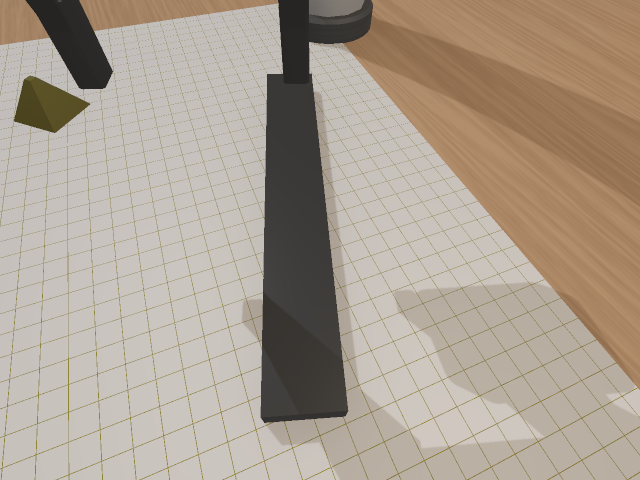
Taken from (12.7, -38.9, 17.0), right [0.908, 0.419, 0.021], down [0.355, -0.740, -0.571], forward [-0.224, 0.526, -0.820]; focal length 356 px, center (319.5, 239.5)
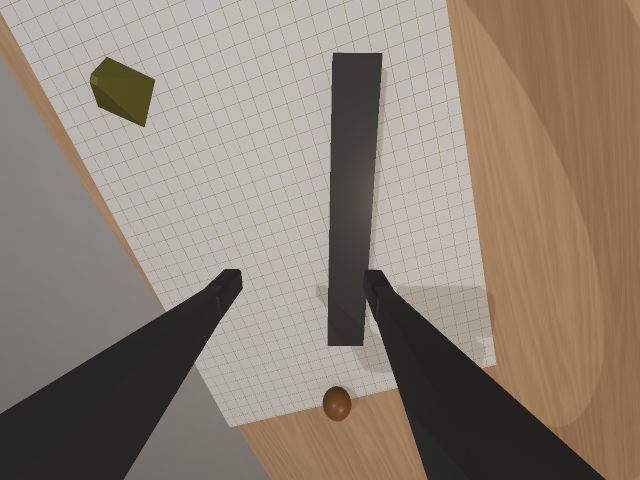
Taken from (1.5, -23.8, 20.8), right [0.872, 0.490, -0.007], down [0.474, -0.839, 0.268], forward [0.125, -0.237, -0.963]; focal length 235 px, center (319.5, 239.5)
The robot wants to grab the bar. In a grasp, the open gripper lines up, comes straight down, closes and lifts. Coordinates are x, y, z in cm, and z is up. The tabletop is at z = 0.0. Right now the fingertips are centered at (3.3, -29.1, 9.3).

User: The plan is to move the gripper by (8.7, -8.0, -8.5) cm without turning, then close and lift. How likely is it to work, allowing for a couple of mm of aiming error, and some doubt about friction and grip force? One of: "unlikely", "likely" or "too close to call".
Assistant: too close to call

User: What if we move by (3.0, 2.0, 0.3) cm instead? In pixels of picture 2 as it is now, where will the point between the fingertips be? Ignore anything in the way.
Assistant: (371, 277)

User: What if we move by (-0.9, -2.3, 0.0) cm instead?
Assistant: (269, 304)

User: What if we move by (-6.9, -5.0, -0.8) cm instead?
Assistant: (159, 289)

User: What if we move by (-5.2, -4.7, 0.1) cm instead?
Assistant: (180, 305)

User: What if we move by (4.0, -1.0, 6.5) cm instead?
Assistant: (385, 460)

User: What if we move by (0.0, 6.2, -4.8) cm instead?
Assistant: (351, 174)

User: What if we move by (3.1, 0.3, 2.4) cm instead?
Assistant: (362, 326)

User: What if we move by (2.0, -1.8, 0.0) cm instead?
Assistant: (317, 321)
